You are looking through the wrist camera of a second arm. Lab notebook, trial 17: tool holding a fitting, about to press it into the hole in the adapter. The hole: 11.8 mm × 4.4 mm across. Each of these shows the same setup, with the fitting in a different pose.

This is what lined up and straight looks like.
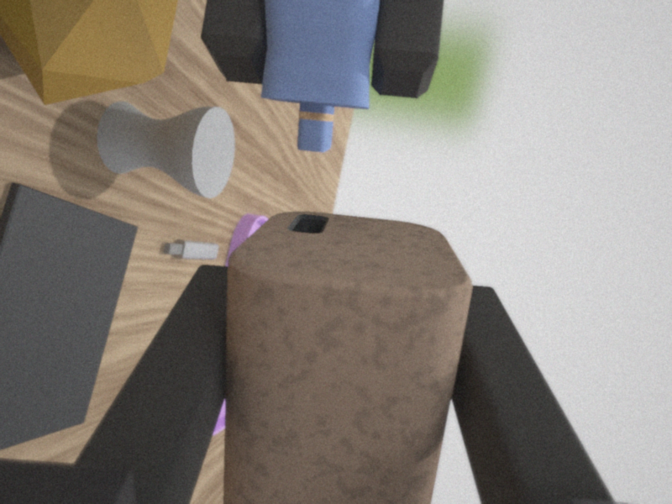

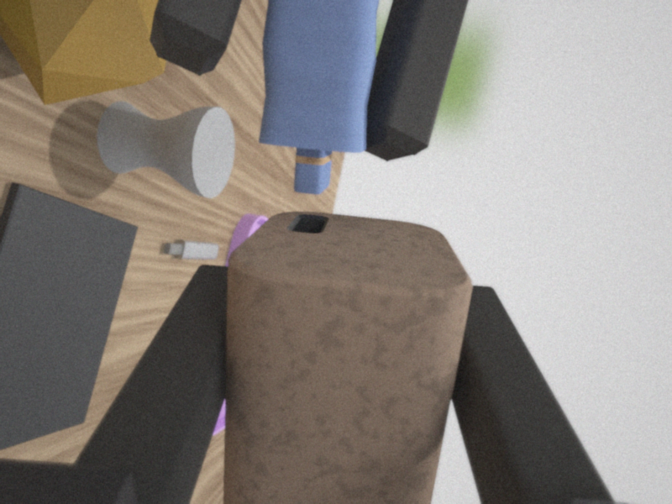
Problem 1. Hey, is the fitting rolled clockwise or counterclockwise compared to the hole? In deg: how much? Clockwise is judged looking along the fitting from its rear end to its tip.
clockwise, 2 degrees
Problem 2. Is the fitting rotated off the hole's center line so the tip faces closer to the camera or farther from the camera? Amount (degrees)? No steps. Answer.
0 degrees
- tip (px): (312, 188)
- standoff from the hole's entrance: 5.7 mm

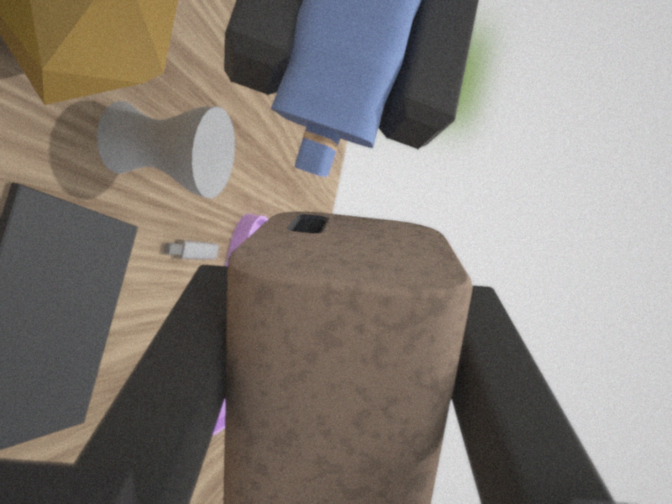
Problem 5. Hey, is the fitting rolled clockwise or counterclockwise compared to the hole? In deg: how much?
clockwise, 2 degrees
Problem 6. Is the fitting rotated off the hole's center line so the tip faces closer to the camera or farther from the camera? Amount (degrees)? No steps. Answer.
closer, 5 degrees
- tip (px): (311, 172)
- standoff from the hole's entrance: 8.4 mm

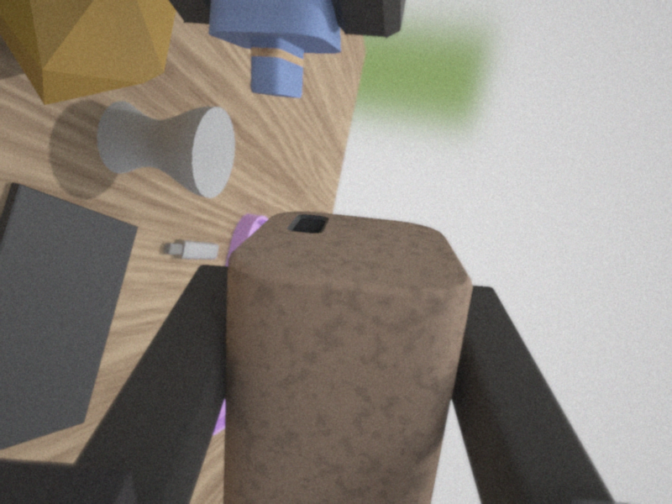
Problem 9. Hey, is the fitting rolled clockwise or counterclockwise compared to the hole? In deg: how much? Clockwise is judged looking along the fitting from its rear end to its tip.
clockwise, 8 degrees
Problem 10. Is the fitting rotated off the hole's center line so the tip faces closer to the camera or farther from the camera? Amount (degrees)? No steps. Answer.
0 degrees
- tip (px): (277, 95)
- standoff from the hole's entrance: 19.1 mm
